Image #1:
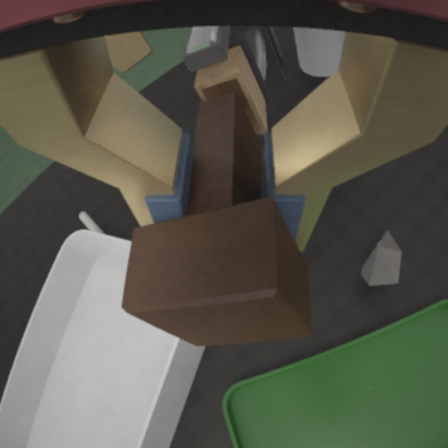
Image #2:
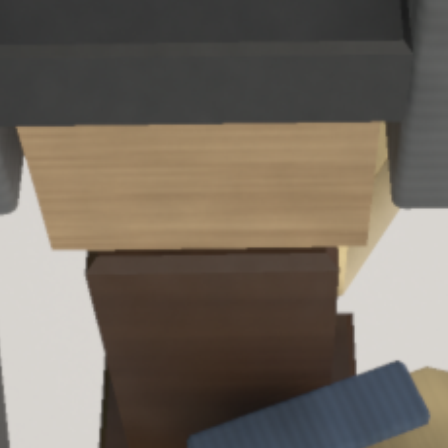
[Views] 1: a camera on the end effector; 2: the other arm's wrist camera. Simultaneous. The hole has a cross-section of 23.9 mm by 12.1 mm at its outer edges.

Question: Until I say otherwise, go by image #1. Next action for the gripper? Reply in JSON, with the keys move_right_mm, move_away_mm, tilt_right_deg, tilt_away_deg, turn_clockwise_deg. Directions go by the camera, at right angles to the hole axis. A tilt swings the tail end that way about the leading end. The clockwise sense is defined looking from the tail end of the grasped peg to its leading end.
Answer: {"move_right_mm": 0.2, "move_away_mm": -0.2, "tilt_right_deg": 0, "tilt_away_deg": 0, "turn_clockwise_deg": 0}

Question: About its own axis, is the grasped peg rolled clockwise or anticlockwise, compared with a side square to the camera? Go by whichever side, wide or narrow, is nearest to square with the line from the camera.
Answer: Anticlockwise

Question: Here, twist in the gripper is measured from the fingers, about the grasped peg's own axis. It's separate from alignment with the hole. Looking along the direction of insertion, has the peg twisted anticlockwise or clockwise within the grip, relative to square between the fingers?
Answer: anticlockwise

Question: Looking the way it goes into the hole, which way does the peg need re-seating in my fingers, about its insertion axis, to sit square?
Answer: Clockwise
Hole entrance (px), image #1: (232, 110)
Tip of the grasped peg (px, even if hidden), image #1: (231, 121)
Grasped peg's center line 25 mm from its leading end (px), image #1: (229, 179)
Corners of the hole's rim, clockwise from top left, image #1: (201, 89), (236, 77), (261, 130), (229, 138)
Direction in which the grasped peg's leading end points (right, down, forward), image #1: [0.00, -0.87, 0.50]
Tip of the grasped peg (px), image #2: (212, 213)
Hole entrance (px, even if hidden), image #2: (210, 176)
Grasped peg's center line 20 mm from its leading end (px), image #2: (221, 320)
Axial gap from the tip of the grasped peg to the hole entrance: 5.5 mm
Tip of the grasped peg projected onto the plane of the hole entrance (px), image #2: (209, 178)
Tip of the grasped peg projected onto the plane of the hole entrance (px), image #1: (232, 110)
